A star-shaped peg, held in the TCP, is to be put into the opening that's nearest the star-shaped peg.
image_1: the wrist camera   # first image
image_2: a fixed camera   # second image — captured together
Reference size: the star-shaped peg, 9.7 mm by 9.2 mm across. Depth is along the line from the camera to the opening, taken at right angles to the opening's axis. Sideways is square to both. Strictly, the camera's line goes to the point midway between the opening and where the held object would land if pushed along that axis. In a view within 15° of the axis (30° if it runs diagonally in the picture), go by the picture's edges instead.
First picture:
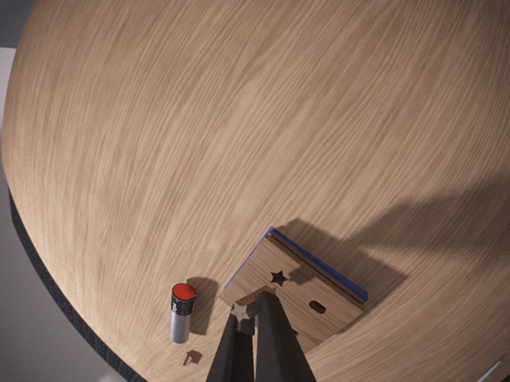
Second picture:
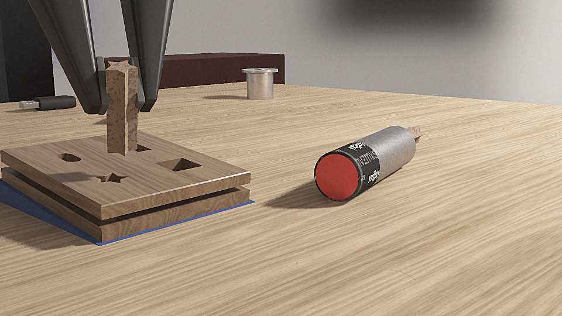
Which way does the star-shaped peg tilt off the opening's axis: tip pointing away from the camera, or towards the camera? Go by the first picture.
Away
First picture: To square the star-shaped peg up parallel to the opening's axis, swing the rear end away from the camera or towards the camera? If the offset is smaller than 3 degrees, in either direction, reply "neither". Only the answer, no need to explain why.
Away
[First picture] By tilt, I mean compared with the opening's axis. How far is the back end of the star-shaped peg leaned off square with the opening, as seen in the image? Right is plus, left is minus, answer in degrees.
-12°
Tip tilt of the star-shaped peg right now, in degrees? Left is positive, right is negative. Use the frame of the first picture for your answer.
-12°
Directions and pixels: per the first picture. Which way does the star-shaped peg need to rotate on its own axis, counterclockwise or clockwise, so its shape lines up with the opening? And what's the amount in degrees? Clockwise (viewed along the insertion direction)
Counterclockwise, 18 degrees
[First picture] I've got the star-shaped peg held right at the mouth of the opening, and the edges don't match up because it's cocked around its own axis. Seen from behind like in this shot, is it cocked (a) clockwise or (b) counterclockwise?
a
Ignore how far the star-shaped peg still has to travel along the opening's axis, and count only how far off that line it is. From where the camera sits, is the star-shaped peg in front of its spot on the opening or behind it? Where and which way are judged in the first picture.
behind
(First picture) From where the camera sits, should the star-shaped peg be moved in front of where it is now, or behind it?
in front
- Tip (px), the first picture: (270, 293)
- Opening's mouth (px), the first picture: (278, 278)
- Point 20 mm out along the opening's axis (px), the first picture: (266, 298)
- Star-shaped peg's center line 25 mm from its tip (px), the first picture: (245, 309)
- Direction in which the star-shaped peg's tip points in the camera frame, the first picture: [0.48, 0.12, 0.87]
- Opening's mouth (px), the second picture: (110, 178)
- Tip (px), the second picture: (121, 148)
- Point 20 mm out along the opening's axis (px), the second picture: (109, 118)
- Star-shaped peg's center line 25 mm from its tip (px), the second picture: (120, 79)
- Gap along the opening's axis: 9 mm
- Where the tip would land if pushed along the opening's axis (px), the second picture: (121, 174)
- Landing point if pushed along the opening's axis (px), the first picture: (275, 284)
